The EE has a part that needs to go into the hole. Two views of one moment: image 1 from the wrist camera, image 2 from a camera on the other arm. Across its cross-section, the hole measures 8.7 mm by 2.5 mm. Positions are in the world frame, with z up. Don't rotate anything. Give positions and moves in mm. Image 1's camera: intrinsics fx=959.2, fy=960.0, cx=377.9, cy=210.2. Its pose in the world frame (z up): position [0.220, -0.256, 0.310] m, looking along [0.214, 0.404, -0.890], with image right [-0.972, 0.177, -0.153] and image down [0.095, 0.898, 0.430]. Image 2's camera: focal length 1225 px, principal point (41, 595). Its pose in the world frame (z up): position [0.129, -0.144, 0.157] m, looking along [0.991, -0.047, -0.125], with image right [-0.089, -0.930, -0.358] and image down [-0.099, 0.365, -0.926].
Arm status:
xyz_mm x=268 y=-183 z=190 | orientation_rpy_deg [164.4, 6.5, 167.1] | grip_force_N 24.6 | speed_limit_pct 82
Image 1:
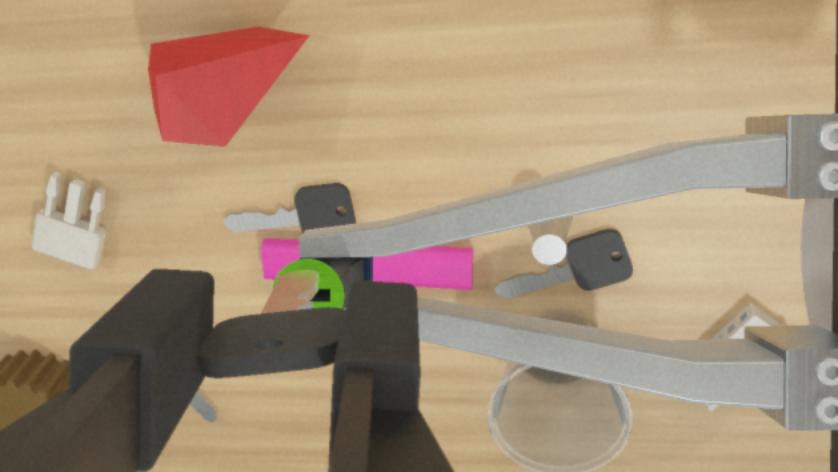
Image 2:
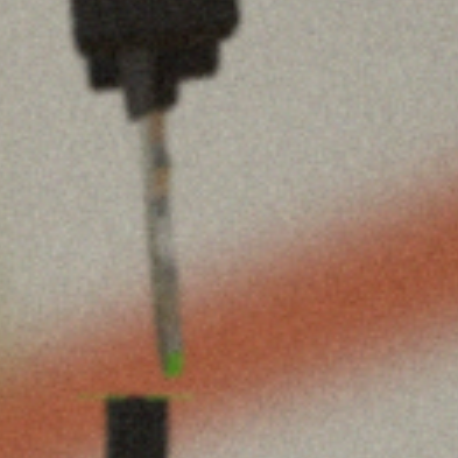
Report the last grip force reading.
24.6 N
